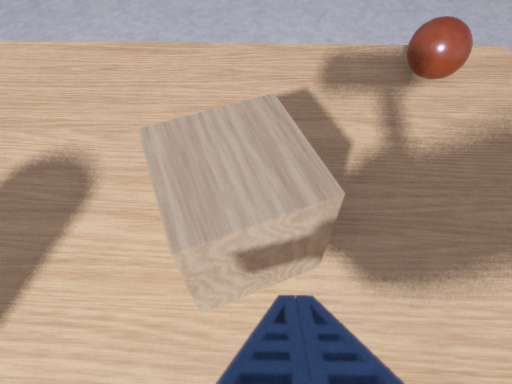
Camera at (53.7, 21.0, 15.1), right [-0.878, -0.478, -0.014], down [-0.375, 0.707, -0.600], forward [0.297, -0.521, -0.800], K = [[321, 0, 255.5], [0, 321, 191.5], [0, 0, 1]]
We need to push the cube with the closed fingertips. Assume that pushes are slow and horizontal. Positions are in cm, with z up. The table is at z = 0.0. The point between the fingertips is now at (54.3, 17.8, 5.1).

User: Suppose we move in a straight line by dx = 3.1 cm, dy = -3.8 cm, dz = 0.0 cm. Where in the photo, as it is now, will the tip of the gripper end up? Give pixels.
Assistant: (262, 183)

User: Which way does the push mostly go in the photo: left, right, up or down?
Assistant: up

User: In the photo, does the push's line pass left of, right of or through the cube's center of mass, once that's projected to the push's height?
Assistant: Right of it

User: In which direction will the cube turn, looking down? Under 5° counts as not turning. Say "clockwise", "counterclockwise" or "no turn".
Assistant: counterclockwise

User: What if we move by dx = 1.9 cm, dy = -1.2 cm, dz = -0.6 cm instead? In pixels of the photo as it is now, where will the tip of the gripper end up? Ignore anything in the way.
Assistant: (260, 256)

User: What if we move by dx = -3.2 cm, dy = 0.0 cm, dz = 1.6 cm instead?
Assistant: (426, 353)

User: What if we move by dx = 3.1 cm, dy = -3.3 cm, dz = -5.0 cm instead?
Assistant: (258, 250)
